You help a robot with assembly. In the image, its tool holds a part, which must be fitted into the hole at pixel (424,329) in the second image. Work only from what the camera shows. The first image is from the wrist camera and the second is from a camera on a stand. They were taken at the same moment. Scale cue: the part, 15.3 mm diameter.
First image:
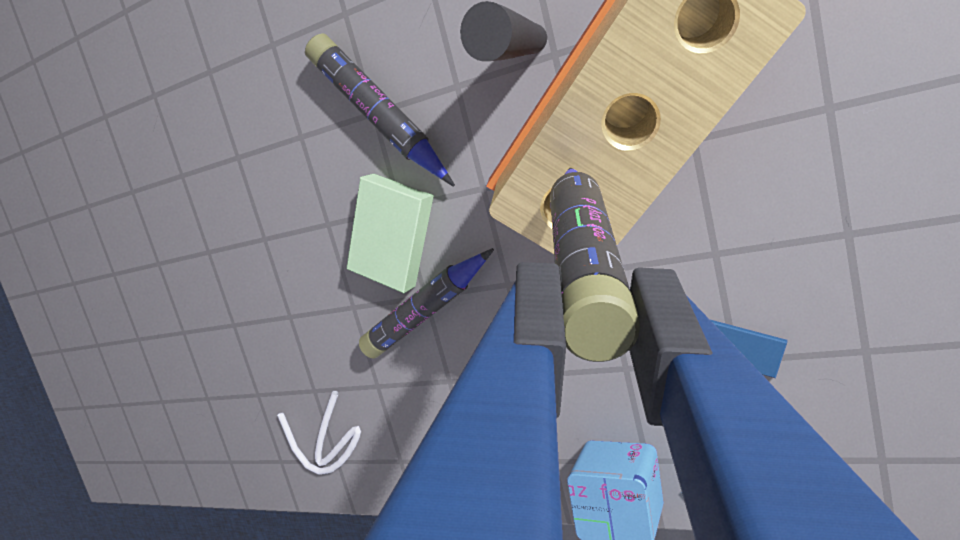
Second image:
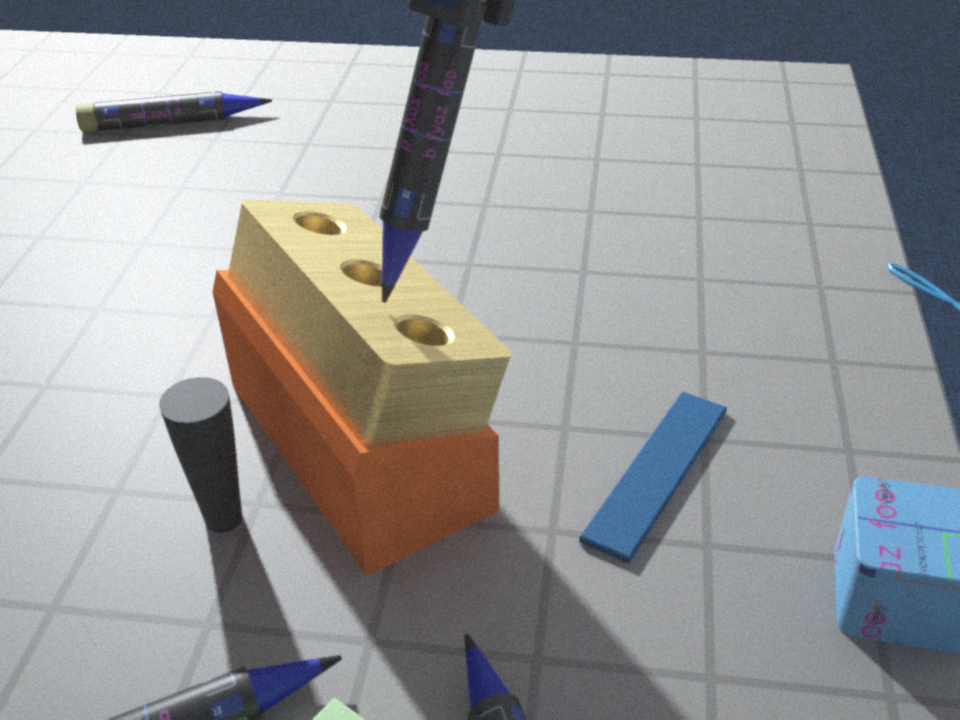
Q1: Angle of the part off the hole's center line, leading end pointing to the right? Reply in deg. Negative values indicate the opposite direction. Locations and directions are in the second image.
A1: 1
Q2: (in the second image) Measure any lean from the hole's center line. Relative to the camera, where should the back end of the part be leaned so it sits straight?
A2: Toward the camera
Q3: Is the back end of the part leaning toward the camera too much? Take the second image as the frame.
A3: No
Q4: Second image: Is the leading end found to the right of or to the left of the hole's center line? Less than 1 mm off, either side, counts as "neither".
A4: left
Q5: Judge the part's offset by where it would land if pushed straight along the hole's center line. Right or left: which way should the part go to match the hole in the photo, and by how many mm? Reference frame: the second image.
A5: Right, 14.2 mm
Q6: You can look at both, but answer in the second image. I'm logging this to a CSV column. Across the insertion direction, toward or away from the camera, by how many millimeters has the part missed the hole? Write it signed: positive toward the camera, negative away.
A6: -6.0
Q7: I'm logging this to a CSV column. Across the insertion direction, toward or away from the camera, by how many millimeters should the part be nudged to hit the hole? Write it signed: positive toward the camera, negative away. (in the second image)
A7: 6.0
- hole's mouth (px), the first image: (566, 208)
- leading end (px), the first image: (570, 169)
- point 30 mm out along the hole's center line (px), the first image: (567, 245)
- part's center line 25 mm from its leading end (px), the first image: (574, 194)
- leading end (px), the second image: (384, 301)
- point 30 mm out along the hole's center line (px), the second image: (449, 242)
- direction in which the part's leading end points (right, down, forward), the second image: [-0.26, 0.88, 0.40]
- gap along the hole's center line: 2.5 mm
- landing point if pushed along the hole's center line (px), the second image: (382, 308)
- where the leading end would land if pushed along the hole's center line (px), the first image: (570, 167)
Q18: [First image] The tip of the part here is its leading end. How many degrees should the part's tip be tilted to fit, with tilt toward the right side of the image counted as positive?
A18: 3°
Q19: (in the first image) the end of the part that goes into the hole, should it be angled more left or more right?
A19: right
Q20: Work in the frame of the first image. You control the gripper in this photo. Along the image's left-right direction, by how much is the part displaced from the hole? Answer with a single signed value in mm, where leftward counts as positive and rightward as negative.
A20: -1.4 mm
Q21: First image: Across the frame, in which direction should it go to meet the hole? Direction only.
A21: left
